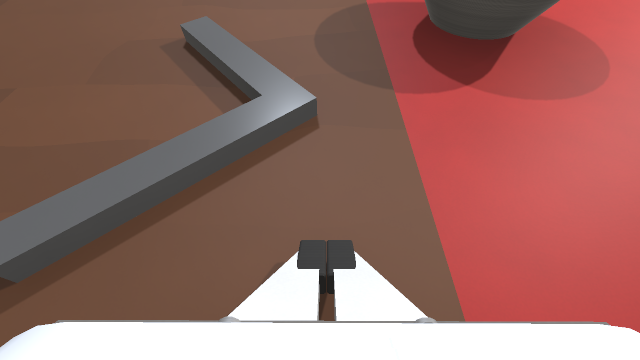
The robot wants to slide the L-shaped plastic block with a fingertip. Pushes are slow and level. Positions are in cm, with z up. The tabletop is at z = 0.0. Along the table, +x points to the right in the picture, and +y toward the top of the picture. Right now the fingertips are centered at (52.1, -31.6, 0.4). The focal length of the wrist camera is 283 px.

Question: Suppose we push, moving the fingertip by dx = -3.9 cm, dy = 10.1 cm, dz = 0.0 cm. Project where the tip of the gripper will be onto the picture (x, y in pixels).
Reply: (256, 84)

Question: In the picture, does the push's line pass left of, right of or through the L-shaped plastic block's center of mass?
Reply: Right of it

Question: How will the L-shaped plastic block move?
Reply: It slides, and turns counterclockwise by about 20° (seen from above).
